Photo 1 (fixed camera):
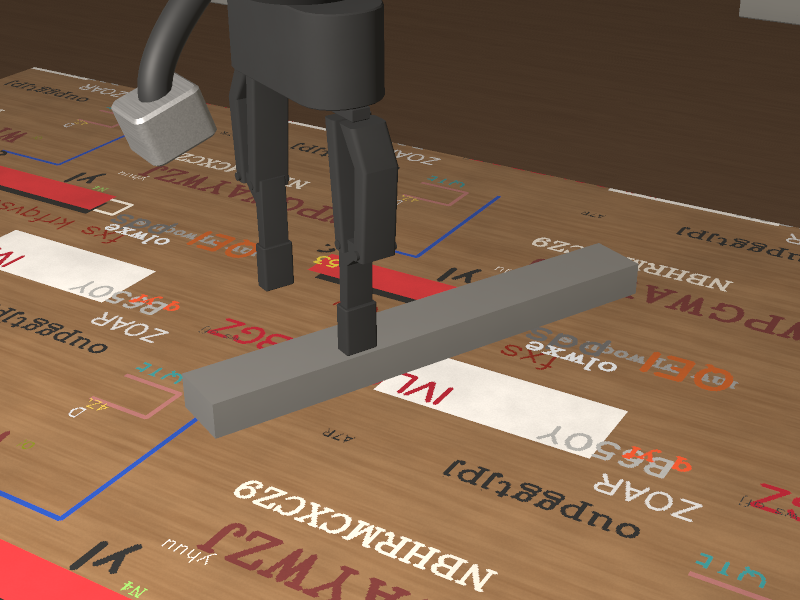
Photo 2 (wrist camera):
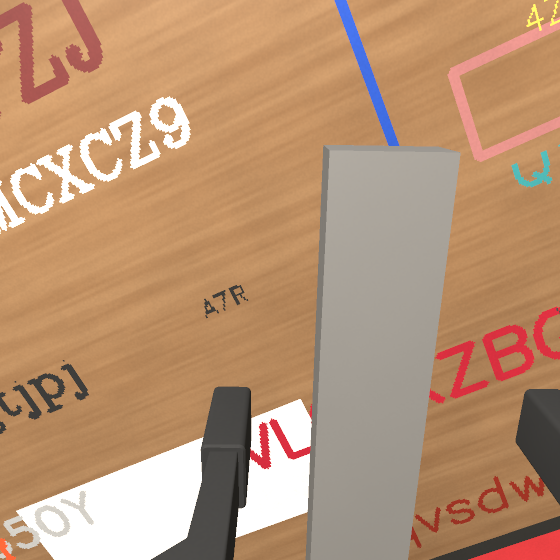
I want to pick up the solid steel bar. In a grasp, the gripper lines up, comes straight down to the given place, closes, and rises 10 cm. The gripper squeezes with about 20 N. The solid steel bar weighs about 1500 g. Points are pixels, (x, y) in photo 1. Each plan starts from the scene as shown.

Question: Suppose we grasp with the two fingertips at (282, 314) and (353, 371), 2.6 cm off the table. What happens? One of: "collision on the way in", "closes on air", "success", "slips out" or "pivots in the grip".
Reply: closes on air

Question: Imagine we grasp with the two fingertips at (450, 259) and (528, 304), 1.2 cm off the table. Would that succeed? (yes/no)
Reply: no

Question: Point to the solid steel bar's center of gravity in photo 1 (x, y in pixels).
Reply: (428, 330)
